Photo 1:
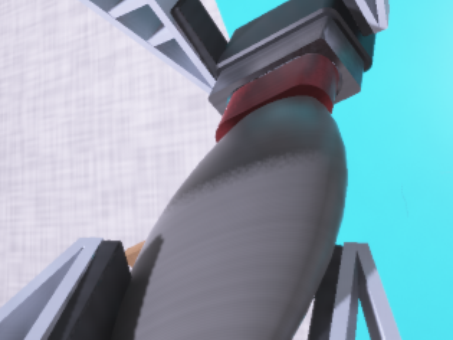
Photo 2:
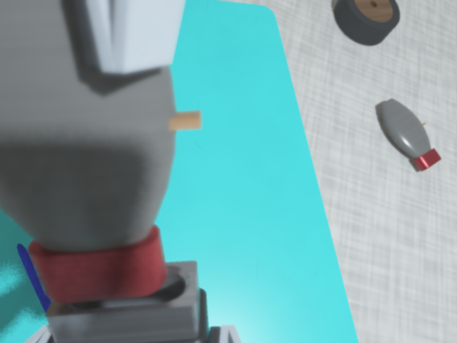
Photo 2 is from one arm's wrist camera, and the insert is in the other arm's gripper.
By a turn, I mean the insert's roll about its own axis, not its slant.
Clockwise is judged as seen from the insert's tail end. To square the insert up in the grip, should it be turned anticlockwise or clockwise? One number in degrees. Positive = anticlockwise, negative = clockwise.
-30
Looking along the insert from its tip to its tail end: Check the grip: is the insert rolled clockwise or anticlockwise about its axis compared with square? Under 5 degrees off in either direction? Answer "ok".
Clockwise
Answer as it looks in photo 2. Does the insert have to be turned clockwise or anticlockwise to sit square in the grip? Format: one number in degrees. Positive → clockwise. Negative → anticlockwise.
30
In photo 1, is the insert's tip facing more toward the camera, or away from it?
Away
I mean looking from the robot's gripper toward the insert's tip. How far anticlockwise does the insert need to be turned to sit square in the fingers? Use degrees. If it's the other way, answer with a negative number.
-30
